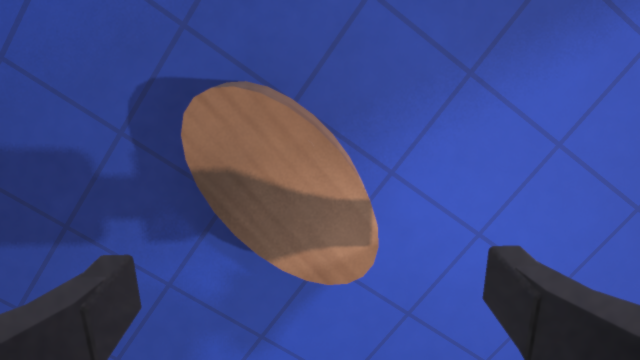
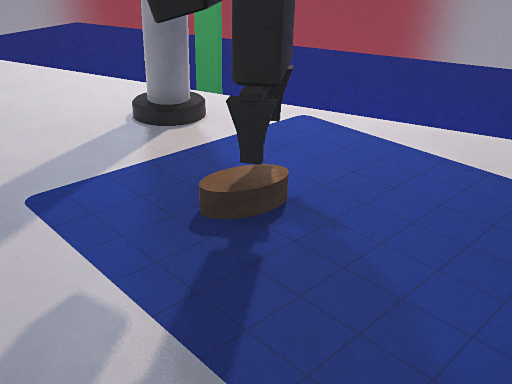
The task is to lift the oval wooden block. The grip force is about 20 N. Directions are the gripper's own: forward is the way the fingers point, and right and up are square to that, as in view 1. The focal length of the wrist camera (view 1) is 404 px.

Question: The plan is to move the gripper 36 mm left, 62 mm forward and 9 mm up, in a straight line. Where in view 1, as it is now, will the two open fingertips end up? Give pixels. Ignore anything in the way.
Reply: (104, 178) and (330, 173)

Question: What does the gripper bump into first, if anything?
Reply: The oval wooden block

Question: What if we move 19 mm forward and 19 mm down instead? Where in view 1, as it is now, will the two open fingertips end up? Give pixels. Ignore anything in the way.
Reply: (172, 301) and (452, 294)

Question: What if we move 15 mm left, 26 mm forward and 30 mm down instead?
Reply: (136, 320) and (399, 313)

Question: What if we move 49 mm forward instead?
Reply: (191, 210) and (430, 205)

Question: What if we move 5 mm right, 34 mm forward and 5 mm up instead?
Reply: (192, 211) and (457, 205)

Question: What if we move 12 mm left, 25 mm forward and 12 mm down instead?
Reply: (138, 275) and (413, 268)

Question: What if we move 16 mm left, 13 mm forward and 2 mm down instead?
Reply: (98, 265) and (408, 258)
